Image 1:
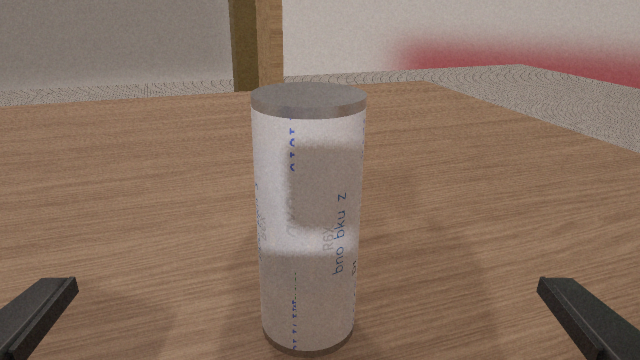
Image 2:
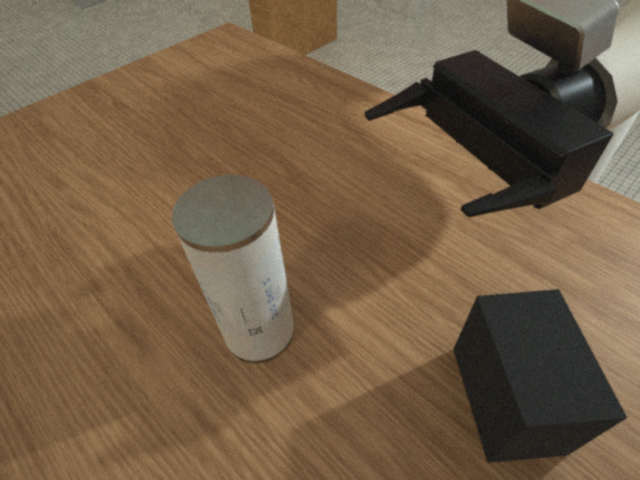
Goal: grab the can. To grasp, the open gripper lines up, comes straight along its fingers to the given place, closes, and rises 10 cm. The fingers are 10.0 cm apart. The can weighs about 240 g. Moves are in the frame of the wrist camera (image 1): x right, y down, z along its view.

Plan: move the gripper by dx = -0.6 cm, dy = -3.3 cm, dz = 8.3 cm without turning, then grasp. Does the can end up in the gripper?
No
